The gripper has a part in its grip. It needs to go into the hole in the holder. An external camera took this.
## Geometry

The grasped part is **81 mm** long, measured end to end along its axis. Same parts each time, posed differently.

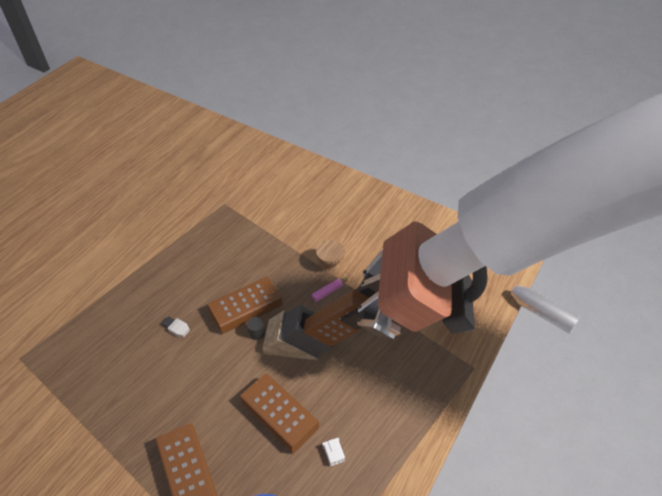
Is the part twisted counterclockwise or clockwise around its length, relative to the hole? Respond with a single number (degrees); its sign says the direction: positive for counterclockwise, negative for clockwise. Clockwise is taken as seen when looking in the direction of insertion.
0
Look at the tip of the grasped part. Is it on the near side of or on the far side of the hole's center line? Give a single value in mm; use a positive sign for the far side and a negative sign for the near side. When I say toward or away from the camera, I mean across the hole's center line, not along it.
-3.7
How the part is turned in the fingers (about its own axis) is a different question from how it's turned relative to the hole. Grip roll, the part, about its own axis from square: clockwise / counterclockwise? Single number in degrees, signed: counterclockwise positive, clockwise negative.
0
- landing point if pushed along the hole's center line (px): (317, 333)

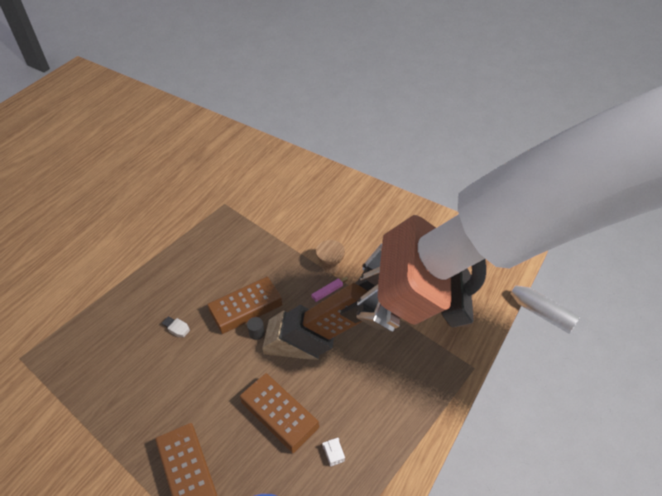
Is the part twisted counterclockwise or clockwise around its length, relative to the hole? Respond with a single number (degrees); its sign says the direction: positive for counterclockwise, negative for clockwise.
0
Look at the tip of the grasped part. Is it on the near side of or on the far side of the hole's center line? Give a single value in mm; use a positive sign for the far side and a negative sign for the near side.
0.0
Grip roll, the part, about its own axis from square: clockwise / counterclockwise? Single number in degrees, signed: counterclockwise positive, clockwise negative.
0
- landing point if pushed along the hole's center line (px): (316, 326)

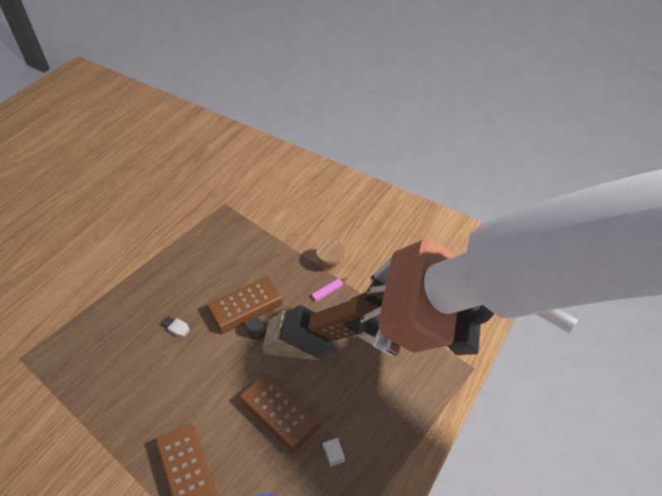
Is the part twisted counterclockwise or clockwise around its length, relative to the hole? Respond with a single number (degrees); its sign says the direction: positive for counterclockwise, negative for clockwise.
5
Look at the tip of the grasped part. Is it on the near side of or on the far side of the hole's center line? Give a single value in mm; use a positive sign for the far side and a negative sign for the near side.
-4.0
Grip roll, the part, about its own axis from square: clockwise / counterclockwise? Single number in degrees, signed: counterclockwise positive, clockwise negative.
4
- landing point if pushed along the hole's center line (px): (316, 331)

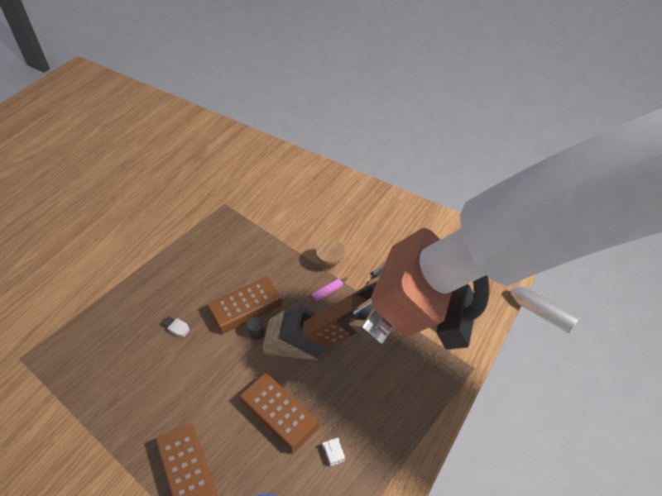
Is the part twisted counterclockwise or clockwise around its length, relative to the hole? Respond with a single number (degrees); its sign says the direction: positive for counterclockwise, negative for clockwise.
6
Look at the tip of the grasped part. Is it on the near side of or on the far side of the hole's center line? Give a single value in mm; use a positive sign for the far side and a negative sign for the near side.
-10.7
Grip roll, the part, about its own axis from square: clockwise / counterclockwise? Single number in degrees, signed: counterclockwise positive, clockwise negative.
20
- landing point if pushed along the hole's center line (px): (314, 336)

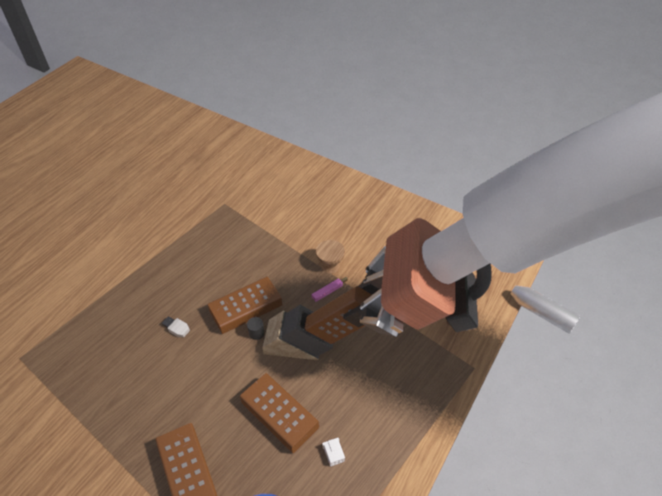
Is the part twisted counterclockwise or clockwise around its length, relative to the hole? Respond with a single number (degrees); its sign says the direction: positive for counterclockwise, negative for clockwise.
0
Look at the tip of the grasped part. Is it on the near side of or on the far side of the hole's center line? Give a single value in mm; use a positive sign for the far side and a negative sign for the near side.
-6.4
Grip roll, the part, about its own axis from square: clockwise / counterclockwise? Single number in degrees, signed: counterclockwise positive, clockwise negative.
0
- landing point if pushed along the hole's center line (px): (315, 332)

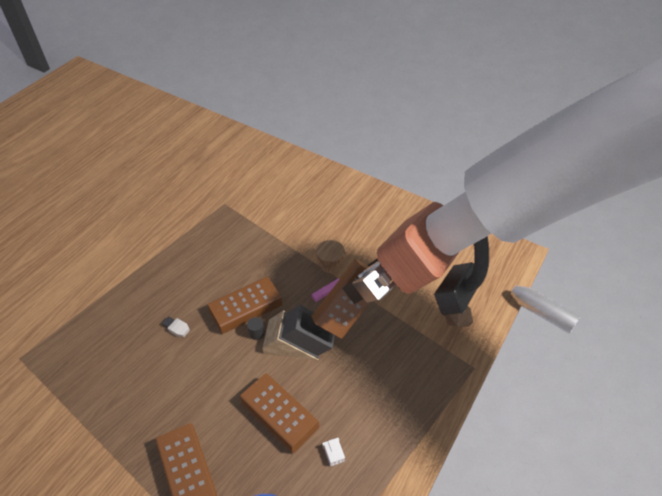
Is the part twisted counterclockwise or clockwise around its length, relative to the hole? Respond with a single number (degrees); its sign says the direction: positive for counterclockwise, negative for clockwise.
-2
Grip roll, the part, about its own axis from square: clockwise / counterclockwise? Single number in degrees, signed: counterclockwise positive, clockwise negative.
32
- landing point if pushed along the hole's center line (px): (318, 331)

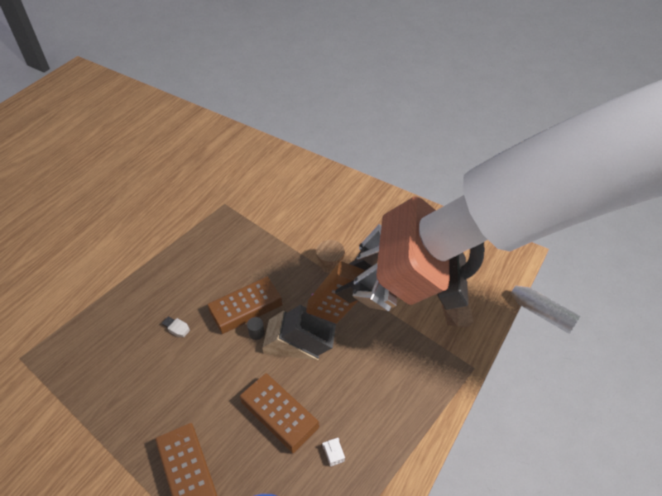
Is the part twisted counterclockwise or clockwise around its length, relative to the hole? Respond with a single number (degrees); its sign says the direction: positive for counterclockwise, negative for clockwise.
0
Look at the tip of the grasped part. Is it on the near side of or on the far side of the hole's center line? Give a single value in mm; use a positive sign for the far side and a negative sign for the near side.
10.5
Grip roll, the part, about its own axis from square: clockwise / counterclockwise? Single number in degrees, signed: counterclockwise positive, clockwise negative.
0
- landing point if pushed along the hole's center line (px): (317, 314)

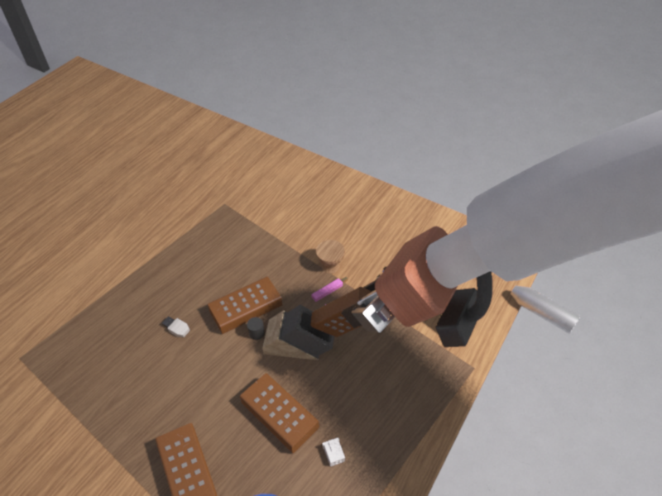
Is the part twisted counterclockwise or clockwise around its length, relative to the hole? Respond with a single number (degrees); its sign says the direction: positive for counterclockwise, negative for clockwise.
6
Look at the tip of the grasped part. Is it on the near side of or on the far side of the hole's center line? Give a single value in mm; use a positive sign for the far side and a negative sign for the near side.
7.9
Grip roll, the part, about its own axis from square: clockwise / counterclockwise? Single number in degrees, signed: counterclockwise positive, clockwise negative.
30
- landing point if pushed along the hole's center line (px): (322, 326)
